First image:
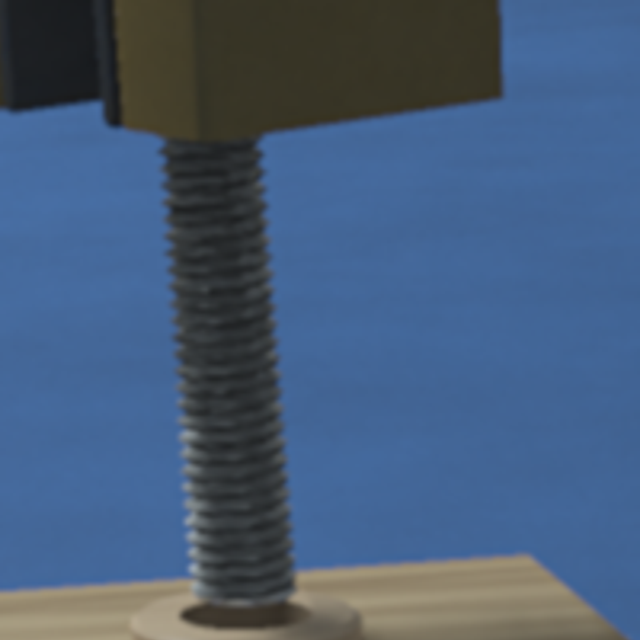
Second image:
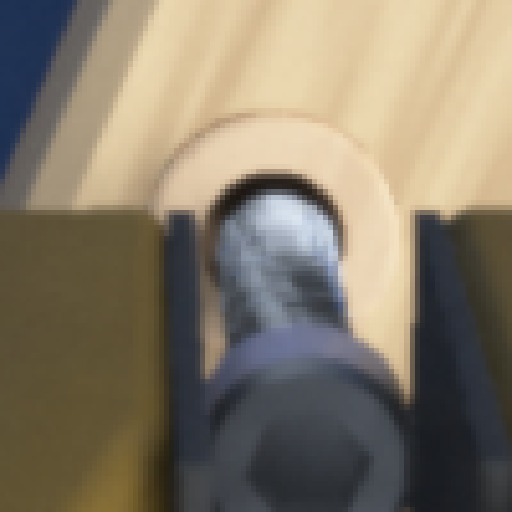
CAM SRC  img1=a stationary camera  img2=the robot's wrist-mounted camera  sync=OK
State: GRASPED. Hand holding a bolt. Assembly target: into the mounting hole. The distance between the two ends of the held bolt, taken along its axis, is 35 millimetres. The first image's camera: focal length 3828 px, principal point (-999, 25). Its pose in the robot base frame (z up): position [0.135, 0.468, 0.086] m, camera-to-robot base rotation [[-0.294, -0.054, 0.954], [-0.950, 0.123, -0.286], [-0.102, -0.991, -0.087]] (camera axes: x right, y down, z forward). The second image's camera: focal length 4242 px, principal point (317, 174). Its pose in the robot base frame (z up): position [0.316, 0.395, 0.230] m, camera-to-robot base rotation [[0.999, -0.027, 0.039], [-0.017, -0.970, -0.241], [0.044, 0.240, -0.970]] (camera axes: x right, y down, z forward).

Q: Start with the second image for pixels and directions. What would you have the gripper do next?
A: It's lined up and straight, so guide it straight in.
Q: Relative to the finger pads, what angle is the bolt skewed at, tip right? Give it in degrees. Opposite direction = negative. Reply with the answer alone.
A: 0
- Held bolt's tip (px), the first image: (244, 594)
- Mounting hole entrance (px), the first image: (244, 614)
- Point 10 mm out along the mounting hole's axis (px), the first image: (231, 442)
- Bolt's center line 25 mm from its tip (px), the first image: (211, 163)
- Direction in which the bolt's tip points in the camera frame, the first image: [0.10, 0.99, 0.08]
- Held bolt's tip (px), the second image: (275, 250)
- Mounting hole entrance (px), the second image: (273, 241)
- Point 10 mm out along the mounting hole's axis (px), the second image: (280, 295)
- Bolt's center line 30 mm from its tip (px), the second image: (303, 433)
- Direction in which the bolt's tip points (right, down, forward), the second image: [-0.05, -0.24, 0.97]
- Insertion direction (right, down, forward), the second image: [-0.04, -0.24, 0.97]
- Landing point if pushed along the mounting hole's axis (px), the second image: (275, 244)
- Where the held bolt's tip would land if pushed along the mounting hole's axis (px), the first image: (246, 613)
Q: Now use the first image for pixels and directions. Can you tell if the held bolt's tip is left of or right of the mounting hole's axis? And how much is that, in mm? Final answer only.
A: Right, 0.1 mm
